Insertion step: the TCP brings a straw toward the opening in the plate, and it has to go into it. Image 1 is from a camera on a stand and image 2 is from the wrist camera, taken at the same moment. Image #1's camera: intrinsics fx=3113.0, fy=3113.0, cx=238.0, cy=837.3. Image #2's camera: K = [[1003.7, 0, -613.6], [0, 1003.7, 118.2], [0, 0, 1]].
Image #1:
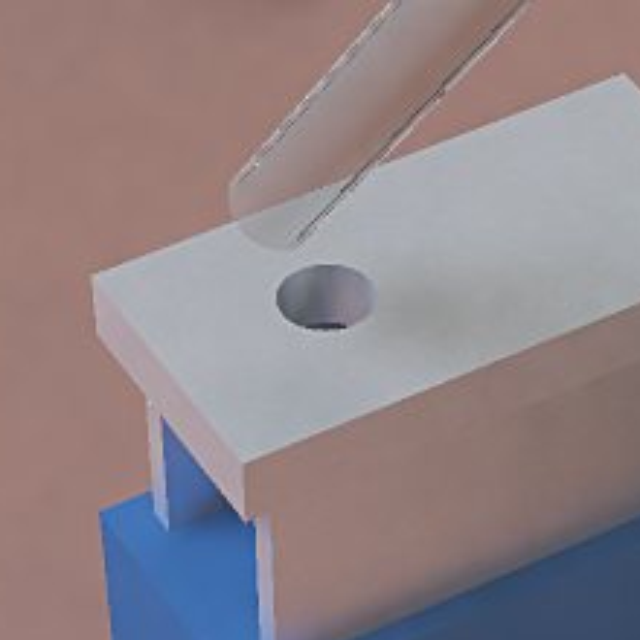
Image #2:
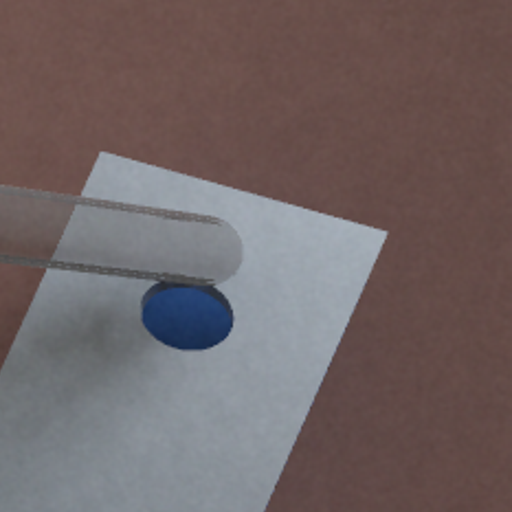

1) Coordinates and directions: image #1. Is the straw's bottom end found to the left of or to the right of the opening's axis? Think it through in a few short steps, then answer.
Tip at x=270, y=209, opening at x=326, y=297
Gap along the axis ≈ 12.4 mm
Pushed straight in, it lands at x=273, y=319
Its miss has a component of 53.0 px left
Scale that way ≈ 11.23 px/mm
Offset = 53.0 / 11.23 = 4.7 mm
=> left

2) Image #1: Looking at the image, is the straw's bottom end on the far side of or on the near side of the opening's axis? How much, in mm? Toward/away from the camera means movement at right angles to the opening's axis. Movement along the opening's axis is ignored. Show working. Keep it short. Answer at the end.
Tip at x=270, y=209, opening at x=326, y=297
Gap along the axis ≈ 12.4 mm
Pushed straight in, it lands at x=273, y=319
Its miss has a component of 21.1 px to the near side
Scale that way ≈ 7.44 px/mm
Offset = 21.1 / 7.44 = 2.8 mm
=> near side, 2.8 mm

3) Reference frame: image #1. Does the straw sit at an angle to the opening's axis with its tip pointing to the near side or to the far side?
far side

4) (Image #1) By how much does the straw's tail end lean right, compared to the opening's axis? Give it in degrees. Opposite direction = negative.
29

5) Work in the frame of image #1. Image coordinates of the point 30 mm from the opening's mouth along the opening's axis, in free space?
x=321, y=15

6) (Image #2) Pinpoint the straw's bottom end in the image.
x=203, y=250

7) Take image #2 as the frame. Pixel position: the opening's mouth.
x=185, y=313

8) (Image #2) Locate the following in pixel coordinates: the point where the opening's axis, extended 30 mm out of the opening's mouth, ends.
x=186, y=262

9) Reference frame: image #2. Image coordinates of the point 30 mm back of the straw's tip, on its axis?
x=9, y=224

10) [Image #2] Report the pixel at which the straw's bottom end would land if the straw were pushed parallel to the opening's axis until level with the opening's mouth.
x=201, y=272
